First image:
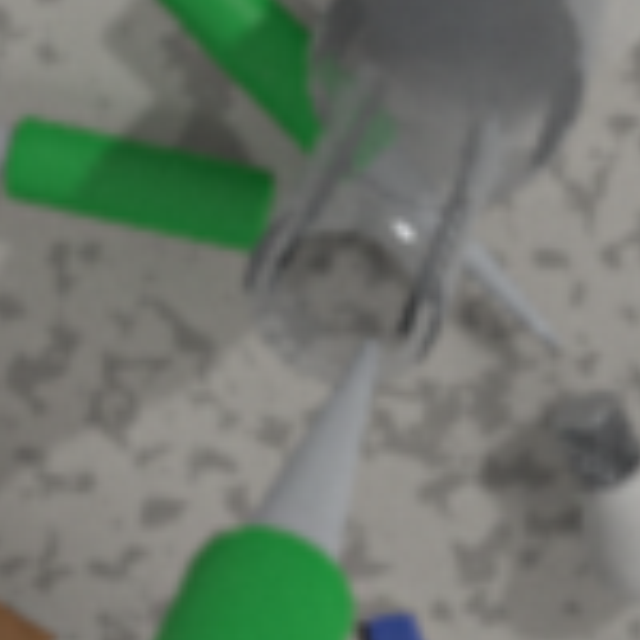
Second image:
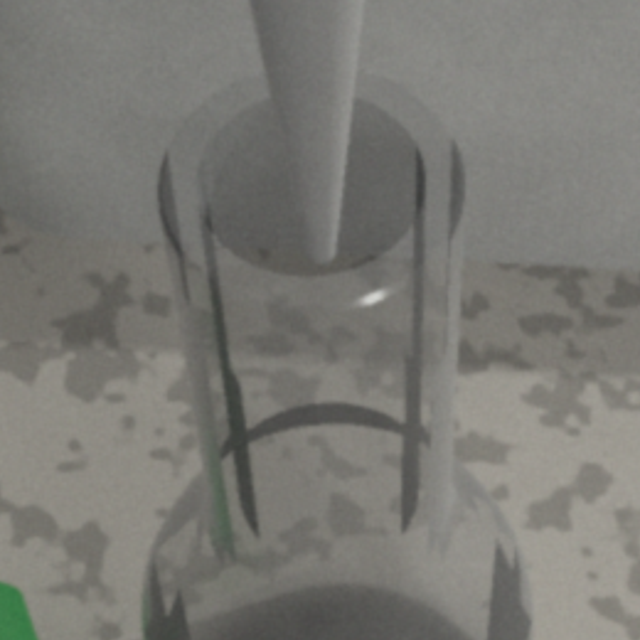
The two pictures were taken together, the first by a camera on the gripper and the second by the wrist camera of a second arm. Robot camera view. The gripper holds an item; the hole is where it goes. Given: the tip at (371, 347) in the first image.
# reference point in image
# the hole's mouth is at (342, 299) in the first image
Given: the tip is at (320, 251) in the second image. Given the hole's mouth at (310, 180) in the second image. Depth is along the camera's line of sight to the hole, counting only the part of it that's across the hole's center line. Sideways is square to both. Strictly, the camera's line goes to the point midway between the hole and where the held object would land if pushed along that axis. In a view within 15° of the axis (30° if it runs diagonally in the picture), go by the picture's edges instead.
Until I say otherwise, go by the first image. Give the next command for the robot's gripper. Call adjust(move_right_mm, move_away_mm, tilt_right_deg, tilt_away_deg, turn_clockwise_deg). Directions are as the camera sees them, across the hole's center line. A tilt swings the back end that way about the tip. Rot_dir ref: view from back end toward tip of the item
adjust(-4.9, -3.9, 0, 0, 0)
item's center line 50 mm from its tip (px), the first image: (264, 609)
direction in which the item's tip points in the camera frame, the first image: [0.09, -0.38, 0.92]
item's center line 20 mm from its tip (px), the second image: (310, 69)
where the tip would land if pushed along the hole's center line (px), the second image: (320, 252)
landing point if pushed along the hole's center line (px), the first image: (371, 346)
